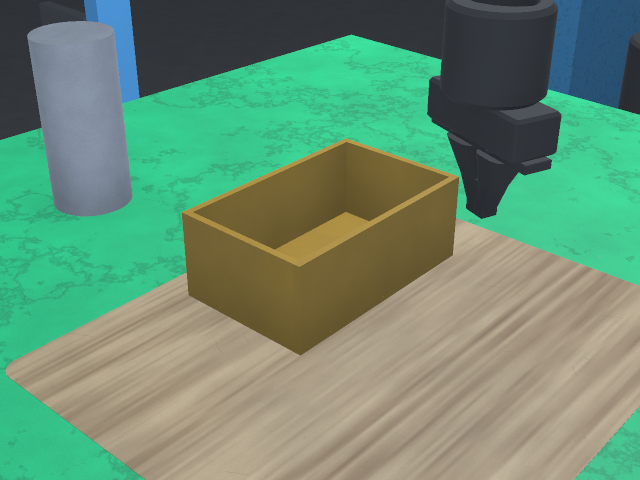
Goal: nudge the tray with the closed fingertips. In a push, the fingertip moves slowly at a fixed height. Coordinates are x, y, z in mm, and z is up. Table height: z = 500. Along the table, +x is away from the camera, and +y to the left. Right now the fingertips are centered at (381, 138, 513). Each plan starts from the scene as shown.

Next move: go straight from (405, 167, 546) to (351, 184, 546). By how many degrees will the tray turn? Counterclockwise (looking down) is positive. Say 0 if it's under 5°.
-12

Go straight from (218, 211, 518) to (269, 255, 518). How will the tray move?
It slides, and turns clockwise by about 20° (seen from above).

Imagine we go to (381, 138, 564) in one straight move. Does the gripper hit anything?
No
